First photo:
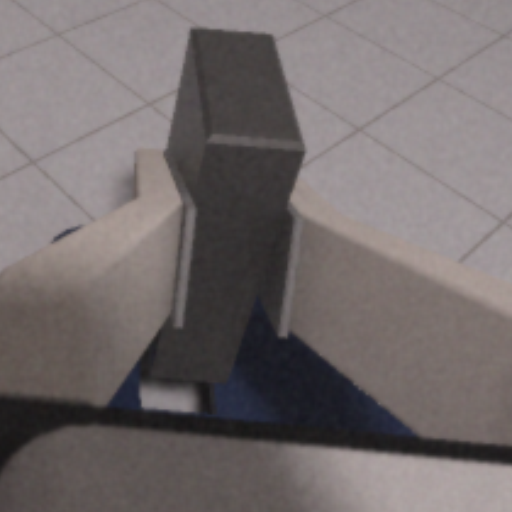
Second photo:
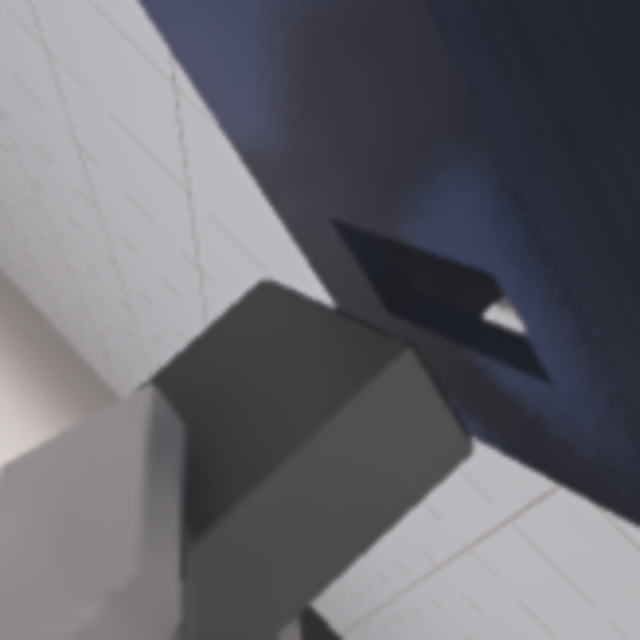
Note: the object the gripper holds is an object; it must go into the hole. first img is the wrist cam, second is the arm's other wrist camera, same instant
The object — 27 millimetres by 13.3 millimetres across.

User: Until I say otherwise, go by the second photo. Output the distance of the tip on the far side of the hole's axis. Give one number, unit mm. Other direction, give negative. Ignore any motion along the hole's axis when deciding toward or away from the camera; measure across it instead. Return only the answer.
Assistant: 0
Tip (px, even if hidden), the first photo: (182, 317)
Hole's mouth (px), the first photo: (174, 344)
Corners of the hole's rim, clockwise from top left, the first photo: (137, 283), (203, 289), (217, 414), (141, 407)
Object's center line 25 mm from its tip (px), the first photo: (205, 228)
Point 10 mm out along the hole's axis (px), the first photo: (182, 313)
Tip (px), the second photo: (367, 353)
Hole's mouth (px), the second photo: (434, 296)
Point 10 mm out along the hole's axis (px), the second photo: (358, 364)
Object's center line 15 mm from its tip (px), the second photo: (252, 457)
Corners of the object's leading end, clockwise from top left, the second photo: (276, 280), (415, 344), (472, 436), (329, 360)
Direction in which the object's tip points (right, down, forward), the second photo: [0.74, -0.67, 0.08]
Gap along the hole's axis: 9 mm
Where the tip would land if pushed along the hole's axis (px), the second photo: (432, 294)
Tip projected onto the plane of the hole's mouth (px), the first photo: (175, 344)
